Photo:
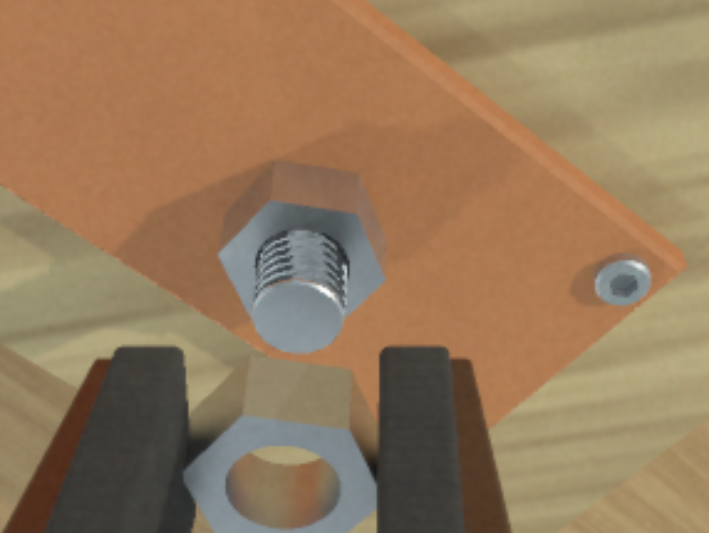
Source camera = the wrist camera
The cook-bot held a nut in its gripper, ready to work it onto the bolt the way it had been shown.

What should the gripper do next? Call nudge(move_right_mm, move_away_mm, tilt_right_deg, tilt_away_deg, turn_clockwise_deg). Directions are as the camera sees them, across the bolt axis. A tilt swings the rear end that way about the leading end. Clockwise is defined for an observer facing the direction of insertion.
nudge(0.0, -0.1, 0, 0, 0)

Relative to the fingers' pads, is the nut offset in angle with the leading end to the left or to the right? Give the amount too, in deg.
0°

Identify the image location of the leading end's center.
(288, 424)

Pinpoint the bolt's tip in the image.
(297, 319)

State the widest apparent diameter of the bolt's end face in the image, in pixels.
93 px

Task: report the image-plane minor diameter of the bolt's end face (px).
73 px

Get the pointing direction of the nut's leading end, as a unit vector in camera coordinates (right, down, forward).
[-0.01, -0.60, 0.80]

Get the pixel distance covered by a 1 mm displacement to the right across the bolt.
9.7

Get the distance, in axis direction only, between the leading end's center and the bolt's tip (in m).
0.016 m

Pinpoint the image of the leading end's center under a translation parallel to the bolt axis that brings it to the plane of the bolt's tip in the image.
(297, 320)

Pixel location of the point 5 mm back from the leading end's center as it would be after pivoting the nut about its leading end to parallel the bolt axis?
(285, 461)
